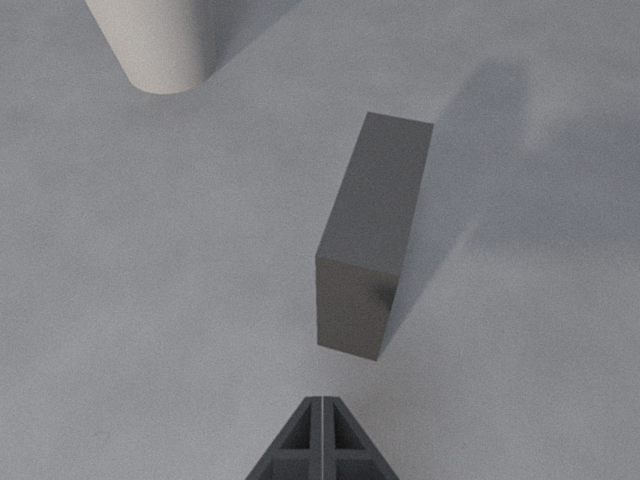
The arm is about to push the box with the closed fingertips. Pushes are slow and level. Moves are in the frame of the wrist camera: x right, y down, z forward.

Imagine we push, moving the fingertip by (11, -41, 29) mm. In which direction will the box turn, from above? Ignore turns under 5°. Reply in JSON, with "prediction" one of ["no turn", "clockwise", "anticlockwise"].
{"prediction": "no turn"}

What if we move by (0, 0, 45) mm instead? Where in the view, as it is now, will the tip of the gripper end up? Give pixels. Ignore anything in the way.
(321, 371)

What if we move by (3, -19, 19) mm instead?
(332, 328)

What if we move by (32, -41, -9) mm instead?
(464, 256)

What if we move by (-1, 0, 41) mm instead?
(317, 374)

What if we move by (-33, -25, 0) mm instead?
(184, 321)
